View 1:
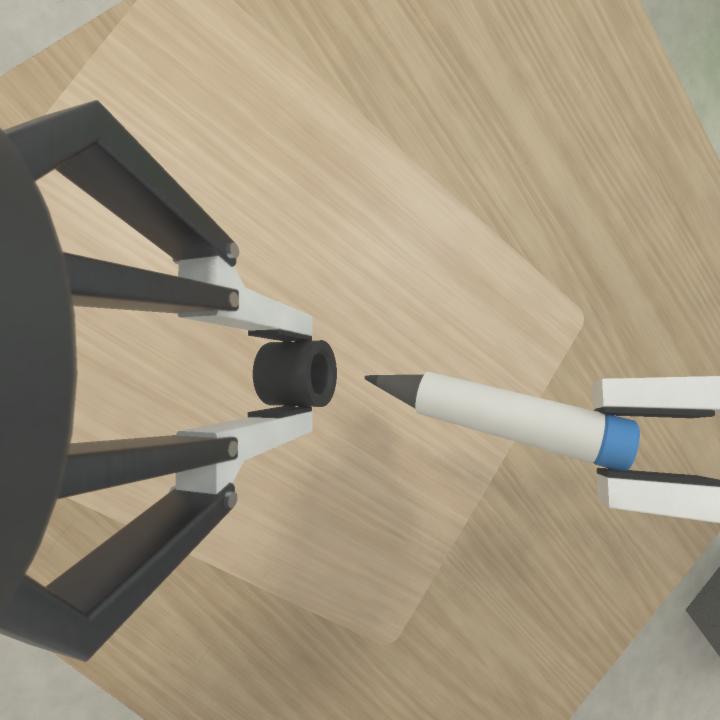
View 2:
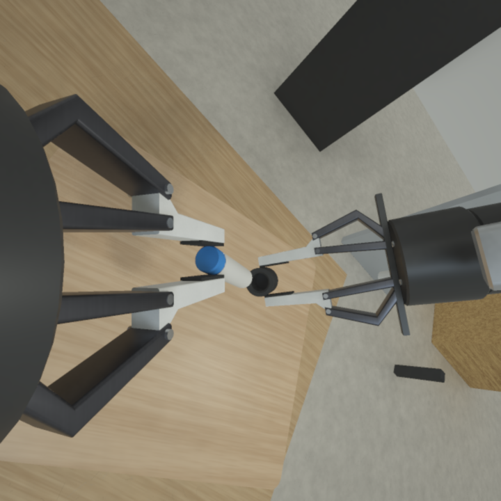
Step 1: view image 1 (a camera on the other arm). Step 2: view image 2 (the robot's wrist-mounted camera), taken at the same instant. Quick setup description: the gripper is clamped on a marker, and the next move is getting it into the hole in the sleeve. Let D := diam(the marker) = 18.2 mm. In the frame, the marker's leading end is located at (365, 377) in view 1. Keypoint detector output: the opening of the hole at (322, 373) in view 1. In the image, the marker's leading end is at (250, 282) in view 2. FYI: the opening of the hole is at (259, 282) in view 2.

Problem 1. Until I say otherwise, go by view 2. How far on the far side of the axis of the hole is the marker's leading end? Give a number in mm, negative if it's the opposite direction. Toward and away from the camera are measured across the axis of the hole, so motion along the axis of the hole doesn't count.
3
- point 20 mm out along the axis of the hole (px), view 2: (254, 284)
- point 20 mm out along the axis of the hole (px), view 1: (363, 373)
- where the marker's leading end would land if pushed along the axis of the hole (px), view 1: (326, 377)
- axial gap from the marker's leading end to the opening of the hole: 20 mm
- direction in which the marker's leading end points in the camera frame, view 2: [0.28, 0.26, 0.92]
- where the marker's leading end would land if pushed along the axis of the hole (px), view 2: (255, 281)
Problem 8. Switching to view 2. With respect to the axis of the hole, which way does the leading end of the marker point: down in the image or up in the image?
down
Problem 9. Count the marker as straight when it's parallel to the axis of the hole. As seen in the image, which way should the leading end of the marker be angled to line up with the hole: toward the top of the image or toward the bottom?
top
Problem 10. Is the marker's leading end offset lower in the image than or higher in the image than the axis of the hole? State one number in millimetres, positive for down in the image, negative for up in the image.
-2
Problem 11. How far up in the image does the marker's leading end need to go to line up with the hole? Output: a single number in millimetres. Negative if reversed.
-2
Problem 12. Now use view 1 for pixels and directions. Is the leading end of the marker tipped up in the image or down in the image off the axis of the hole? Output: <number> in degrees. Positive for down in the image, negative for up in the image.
-13
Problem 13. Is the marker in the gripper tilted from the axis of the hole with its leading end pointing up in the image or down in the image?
up
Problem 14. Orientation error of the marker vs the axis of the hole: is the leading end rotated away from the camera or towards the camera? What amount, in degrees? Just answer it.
2 degrees away
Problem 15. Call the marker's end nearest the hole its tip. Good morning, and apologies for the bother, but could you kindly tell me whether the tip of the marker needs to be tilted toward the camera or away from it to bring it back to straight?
Toward
